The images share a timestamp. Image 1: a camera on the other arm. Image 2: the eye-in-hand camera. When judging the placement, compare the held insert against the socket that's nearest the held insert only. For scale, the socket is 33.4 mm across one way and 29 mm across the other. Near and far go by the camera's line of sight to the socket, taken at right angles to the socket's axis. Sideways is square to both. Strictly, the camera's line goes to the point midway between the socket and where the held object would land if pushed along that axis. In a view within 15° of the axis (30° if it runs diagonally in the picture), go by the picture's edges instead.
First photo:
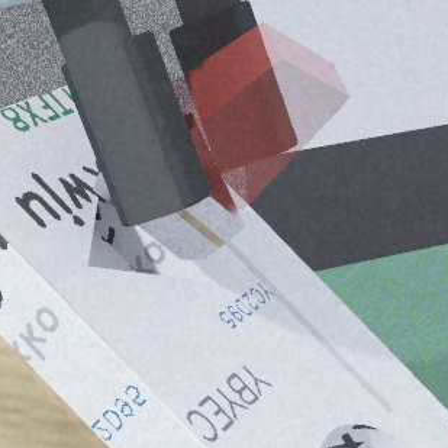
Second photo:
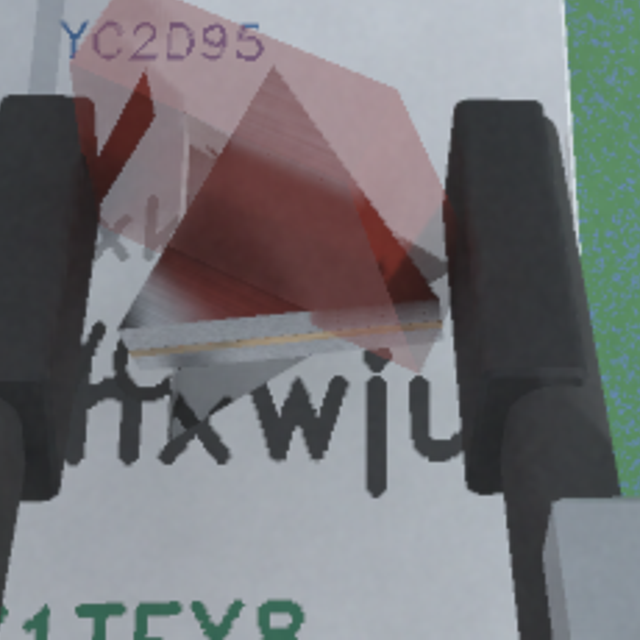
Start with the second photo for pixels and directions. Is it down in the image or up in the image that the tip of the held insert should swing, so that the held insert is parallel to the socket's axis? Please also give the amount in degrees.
up, 8 degrees

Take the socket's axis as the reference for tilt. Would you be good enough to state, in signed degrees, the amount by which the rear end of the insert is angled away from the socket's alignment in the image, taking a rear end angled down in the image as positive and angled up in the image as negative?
-8°

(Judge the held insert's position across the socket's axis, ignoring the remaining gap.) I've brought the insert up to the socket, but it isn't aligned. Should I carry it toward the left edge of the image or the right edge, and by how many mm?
The left edge, 2.5 mm

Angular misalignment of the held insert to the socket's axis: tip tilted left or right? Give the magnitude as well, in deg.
right, 8 degrees

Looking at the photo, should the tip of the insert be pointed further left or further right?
It should be pointed further left.

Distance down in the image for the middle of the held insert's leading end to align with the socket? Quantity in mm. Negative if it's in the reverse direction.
-3.3

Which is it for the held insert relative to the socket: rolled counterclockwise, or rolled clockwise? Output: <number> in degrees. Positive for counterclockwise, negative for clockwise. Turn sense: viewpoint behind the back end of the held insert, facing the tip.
-27
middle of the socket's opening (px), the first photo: (136, 237)
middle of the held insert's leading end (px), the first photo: (138, 204)
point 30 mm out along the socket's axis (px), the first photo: (222, 132)
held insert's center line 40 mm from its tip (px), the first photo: (290, 75)
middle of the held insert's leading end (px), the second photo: (294, 286)
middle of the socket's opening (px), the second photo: (271, 268)
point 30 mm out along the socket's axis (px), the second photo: (273, 189)
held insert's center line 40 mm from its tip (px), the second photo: (239, 101)
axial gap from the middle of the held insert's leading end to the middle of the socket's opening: 7.2 mm
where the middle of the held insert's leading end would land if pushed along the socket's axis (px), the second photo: (293, 301)
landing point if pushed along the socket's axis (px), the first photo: (119, 228)
